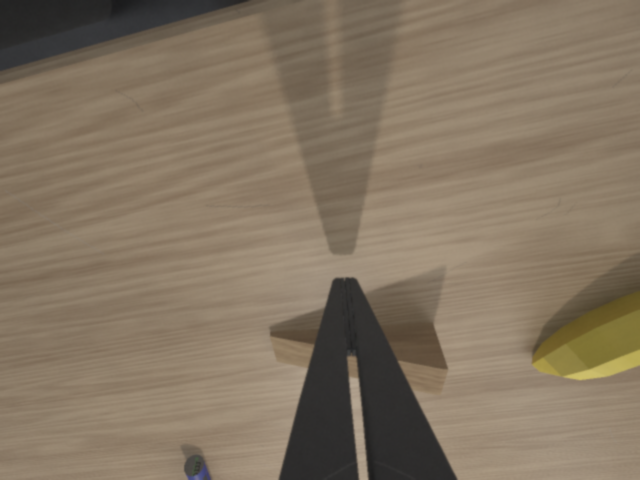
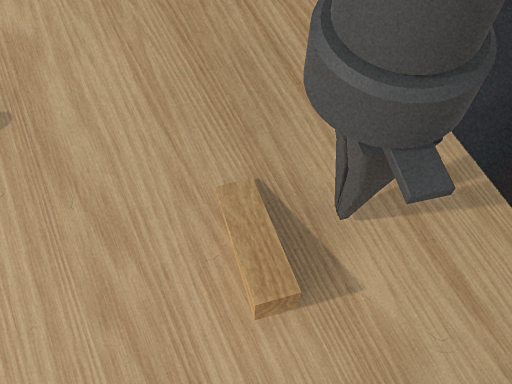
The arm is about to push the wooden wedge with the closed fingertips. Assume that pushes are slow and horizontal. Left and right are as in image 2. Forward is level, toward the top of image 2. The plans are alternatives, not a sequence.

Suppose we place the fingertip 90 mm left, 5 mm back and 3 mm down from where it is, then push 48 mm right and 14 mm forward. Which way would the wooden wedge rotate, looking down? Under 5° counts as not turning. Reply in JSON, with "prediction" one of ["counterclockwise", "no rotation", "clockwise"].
{"prediction": "clockwise"}

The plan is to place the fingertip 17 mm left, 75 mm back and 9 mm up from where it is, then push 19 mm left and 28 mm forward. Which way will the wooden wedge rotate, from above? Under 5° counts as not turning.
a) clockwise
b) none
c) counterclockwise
b

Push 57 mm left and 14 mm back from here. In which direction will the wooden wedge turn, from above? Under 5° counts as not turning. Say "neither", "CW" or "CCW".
CCW

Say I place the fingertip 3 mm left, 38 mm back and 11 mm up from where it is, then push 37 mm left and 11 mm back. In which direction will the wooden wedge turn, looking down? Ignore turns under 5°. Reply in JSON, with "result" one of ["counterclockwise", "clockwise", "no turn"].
{"result": "clockwise"}

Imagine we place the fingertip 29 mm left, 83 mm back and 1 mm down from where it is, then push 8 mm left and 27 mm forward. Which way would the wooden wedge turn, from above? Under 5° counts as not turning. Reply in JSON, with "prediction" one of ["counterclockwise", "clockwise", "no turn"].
{"prediction": "no turn"}
